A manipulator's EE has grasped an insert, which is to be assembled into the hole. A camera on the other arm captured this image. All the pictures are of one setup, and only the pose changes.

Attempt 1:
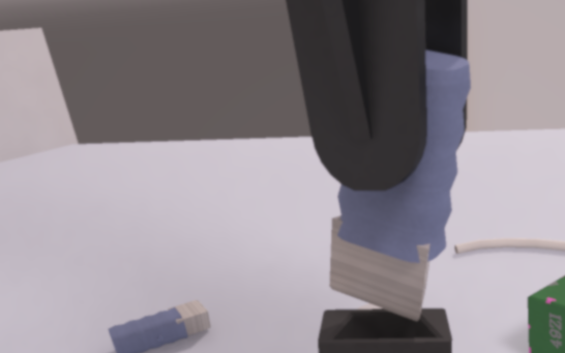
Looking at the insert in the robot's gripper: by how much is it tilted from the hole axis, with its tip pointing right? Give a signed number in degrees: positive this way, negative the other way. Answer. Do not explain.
-5
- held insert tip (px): (385, 293)
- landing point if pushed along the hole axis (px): (386, 314)

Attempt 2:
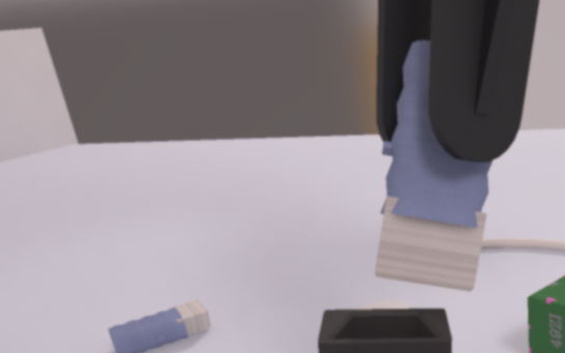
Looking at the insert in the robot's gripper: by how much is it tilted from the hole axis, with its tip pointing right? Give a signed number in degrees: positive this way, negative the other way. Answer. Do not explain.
-9
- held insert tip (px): (420, 282)
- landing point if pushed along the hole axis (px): (420, 307)

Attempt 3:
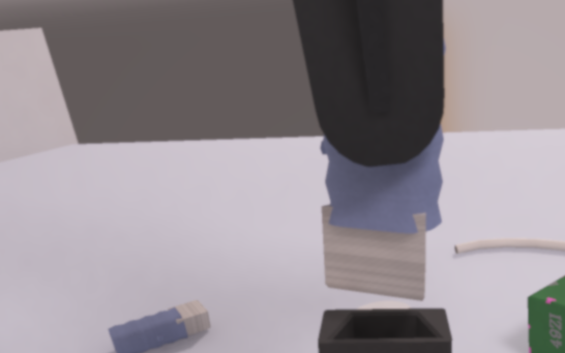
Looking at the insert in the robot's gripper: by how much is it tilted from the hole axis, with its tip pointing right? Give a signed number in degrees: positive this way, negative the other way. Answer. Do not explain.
0
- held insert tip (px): (384, 285)
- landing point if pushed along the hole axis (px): (385, 324)

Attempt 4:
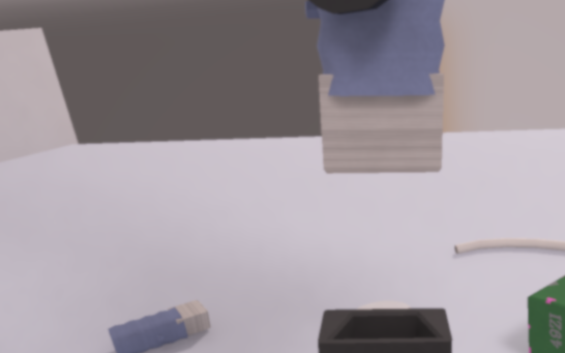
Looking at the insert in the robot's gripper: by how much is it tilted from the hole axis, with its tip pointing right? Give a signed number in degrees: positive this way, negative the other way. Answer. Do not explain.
0
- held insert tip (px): (382, 167)
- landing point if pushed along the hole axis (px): (384, 324)
